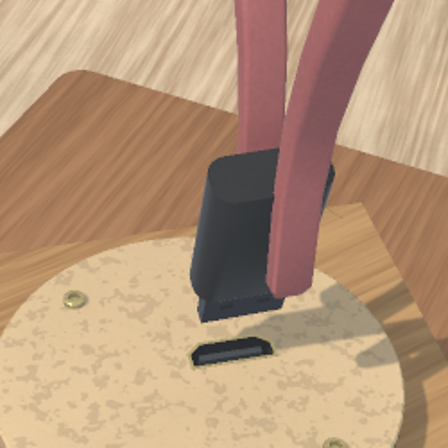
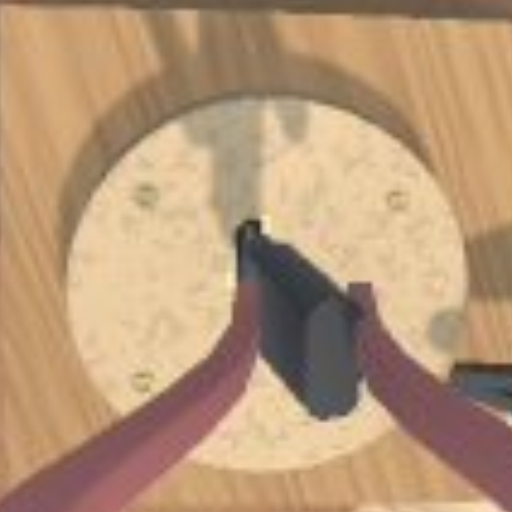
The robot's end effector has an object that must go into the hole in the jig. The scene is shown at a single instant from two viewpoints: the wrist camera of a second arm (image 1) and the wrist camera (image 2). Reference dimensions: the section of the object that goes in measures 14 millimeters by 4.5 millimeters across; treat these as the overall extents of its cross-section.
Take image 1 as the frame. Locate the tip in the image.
(237, 305)

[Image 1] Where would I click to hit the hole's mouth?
(230, 350)

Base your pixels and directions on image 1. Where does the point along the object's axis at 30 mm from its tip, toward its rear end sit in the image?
(265, 197)

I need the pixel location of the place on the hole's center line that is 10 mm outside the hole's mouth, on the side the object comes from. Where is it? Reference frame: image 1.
(234, 309)

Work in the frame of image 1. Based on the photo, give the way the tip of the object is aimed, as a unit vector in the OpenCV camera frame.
[-0.08, 0.43, 0.90]

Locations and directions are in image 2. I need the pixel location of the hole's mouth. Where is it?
(248, 258)

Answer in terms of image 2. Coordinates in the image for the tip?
(252, 276)

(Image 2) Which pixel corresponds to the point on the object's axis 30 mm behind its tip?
(319, 345)

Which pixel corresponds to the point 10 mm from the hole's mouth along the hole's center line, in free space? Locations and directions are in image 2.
(251, 276)

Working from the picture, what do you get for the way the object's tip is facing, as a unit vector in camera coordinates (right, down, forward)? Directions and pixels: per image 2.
[-0.33, -0.20, 0.92]

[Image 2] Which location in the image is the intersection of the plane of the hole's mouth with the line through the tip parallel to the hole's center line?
(249, 256)

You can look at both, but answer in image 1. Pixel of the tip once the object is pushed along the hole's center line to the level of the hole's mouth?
(233, 350)

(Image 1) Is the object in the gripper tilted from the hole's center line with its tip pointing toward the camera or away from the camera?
Away

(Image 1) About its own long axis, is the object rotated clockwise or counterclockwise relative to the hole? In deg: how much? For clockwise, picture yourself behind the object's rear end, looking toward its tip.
Counterclockwise, 1°

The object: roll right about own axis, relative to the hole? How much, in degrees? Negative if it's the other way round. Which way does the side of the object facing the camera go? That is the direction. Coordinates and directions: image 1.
+1
